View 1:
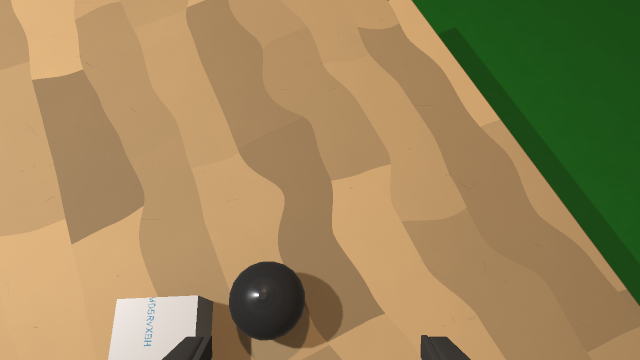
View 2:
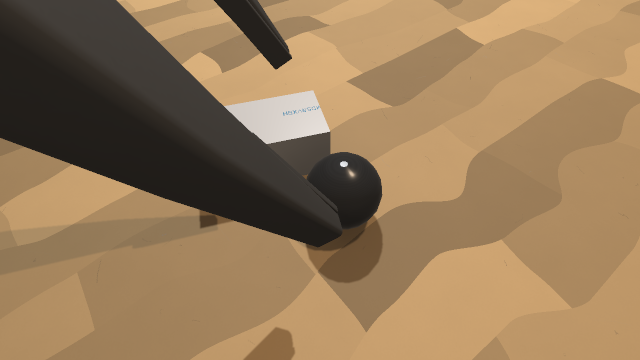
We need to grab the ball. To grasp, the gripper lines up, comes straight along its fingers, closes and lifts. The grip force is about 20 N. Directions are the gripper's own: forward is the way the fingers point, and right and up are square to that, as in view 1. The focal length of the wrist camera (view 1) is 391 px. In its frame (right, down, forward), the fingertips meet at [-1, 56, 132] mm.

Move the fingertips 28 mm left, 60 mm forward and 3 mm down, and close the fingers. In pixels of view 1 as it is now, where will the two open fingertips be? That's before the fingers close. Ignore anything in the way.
[188, 283] and [331, 283]

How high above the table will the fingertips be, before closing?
36 mm

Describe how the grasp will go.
It slips out of the fingers as they lift.
